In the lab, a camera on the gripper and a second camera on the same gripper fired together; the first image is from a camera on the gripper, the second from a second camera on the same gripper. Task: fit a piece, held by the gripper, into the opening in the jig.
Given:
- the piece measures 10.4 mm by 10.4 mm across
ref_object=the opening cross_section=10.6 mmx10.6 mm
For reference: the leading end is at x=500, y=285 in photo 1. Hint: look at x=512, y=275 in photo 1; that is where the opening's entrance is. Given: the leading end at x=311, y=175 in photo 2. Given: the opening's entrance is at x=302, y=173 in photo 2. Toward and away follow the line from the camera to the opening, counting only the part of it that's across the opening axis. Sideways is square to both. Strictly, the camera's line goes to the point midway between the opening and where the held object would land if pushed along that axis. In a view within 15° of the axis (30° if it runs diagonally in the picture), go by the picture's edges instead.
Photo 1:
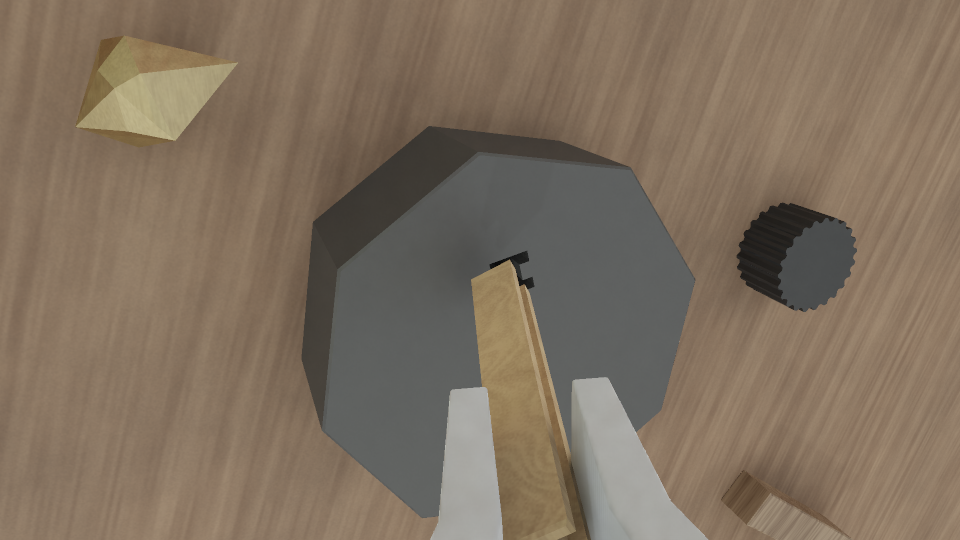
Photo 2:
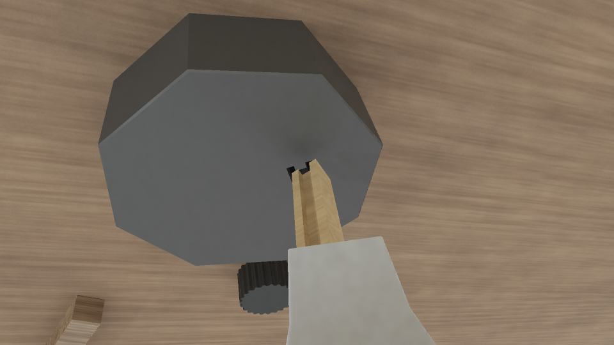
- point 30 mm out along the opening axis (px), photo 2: x=317, y=232
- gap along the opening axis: 8.8 mm

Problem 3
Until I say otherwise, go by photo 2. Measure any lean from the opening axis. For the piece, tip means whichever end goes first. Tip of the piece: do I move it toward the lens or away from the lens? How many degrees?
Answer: Toward the lens, 18°

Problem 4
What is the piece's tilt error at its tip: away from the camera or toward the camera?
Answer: The tip is off by 18° away from the camera.
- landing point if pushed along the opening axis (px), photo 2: x=306, y=159
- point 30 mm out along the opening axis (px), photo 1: x=566, y=322
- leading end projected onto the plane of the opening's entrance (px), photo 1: x=487, y=272

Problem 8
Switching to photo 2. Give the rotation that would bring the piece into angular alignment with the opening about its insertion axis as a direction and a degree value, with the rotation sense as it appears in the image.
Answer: clockwise 17 deg

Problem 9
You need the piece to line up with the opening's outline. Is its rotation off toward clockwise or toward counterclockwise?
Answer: It's off toward counterclockwise.

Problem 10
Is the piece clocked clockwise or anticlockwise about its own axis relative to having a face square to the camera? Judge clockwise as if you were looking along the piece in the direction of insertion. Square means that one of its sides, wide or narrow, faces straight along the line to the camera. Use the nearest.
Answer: anticlockwise

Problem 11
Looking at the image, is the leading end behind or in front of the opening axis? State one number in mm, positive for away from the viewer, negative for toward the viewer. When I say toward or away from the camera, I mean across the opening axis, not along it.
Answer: -6.6

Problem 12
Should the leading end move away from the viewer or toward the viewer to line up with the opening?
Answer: away
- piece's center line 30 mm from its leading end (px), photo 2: x=317, y=219

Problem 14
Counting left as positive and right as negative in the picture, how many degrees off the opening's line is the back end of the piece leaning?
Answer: 3°

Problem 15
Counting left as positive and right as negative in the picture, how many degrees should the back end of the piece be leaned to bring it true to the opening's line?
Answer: -3°

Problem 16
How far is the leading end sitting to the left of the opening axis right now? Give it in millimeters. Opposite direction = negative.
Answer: -2.9

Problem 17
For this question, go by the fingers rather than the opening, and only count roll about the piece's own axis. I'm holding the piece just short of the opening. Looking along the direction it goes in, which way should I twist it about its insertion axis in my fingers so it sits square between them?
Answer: Clockwise

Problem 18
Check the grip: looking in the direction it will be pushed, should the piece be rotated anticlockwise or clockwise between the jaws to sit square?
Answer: It should be rotated clockwise between the jaws.
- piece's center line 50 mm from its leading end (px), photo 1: x=524, y=419
